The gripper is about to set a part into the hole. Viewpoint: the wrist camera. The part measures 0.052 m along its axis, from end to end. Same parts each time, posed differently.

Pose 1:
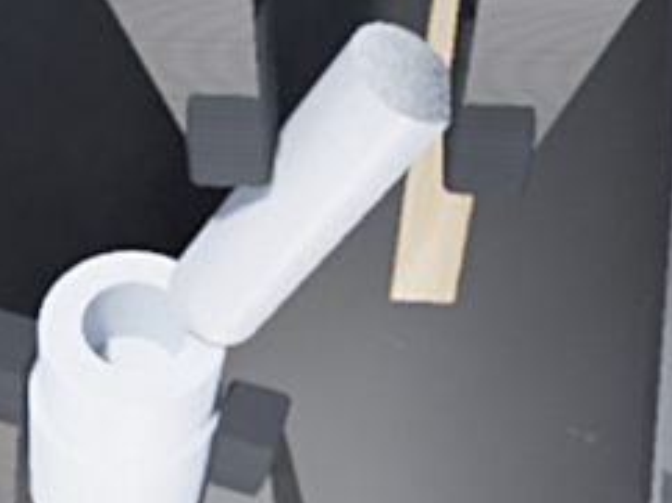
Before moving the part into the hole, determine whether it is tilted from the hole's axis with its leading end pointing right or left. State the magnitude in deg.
Left, 19°

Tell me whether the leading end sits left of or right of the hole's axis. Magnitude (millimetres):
Right, 11 mm

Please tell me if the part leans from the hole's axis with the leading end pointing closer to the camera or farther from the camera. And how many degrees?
0°

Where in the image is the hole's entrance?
(135,324)

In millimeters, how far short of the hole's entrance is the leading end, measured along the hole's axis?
3 mm

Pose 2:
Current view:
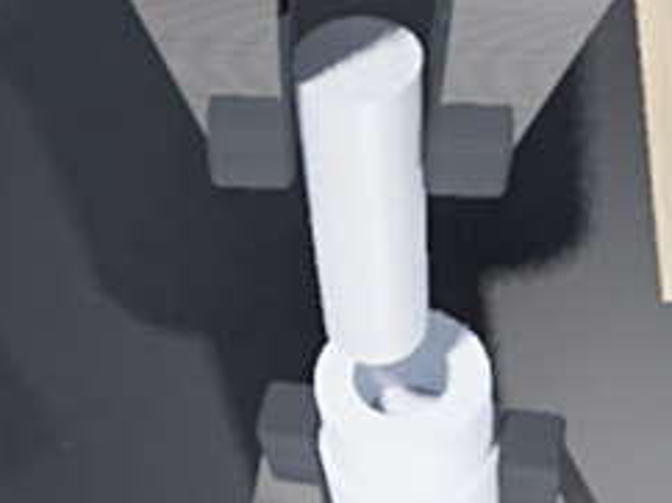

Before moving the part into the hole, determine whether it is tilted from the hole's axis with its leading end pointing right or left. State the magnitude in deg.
Left, 2°

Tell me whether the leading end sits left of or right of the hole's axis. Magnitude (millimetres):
Left, 3 mm

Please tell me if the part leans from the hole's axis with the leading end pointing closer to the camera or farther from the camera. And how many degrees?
Farther, 2°

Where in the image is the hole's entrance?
(401,374)

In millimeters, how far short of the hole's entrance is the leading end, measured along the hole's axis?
12 mm

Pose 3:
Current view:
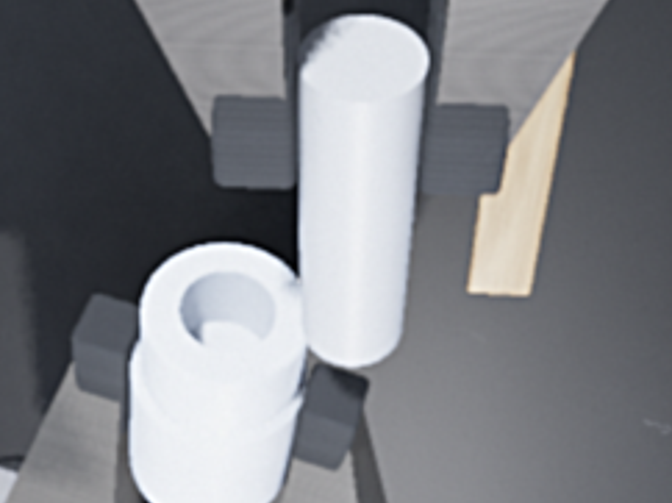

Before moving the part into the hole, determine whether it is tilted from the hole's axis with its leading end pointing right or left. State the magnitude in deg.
Right, 8°

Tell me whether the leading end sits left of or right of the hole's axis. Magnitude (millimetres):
Right, 19 mm

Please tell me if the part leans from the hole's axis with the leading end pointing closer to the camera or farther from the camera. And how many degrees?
0°

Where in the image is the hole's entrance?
(227,310)

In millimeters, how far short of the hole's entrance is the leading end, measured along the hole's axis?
11 mm

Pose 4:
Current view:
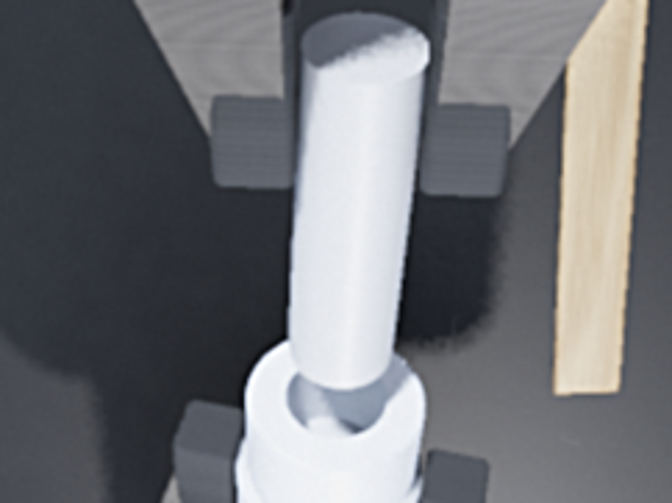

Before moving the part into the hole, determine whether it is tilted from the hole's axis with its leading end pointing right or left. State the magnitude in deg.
0°

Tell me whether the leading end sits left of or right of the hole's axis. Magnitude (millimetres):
0 mm

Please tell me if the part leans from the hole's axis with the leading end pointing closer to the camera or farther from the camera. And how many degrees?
0°

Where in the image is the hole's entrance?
(335,396)

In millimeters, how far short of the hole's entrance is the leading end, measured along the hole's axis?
11 mm

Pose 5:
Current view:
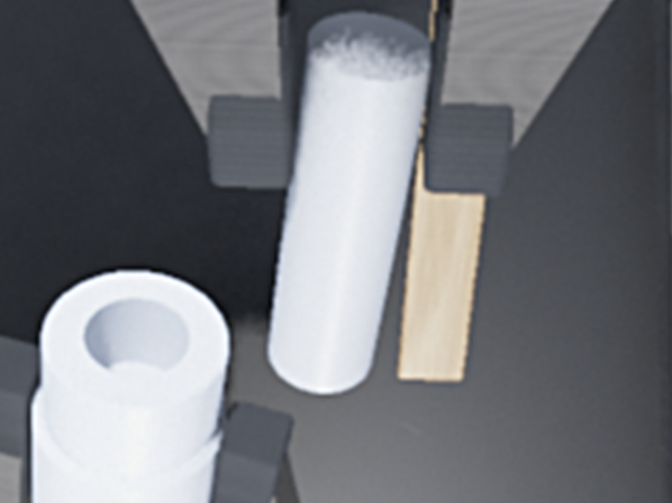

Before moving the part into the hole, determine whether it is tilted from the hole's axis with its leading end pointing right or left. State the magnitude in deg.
Right, 3°

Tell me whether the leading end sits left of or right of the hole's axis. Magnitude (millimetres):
Right, 27 mm

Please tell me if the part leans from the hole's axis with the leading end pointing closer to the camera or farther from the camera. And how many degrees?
Closer, 1°

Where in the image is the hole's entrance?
(136,336)

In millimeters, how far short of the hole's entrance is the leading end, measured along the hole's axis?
3 mm

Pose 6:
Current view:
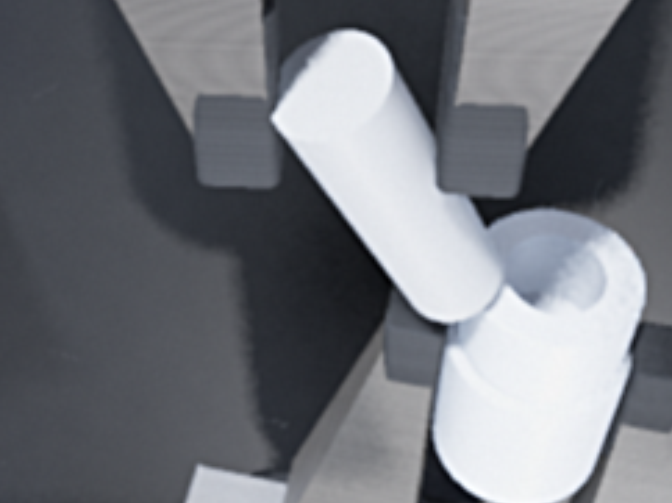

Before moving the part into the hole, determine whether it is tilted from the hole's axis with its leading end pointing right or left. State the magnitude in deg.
Right, 18°

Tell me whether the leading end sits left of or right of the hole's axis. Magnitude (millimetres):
Left, 15 mm

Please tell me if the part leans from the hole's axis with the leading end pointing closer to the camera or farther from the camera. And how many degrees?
Farther, 17°

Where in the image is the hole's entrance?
(555,274)

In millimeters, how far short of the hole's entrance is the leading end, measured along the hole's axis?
3 mm
